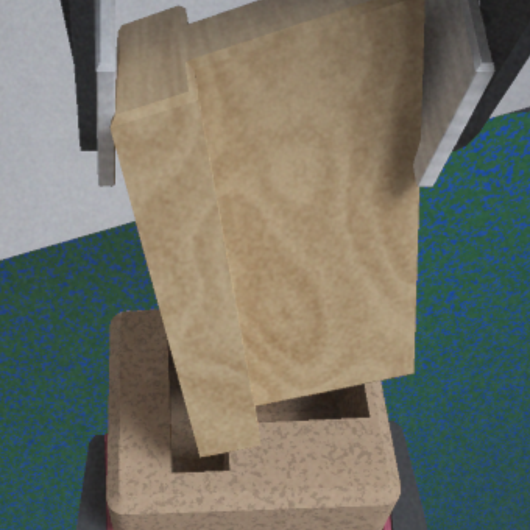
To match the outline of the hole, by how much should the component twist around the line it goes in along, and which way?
Clockwise, 2°.
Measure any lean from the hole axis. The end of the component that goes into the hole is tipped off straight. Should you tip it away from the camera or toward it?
away
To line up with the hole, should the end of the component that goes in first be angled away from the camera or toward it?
away
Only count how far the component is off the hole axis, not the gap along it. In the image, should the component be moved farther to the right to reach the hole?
No
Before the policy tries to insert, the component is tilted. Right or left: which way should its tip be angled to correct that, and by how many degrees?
Left, 14 degrees
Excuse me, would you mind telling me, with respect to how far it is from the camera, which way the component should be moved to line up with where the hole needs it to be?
Farther from the camera
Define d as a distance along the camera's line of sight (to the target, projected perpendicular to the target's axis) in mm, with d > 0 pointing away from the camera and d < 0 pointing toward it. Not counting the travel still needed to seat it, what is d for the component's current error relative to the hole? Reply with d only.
-1.7
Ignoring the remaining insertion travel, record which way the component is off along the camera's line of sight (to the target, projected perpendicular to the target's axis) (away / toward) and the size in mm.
Toward, 1.7 mm
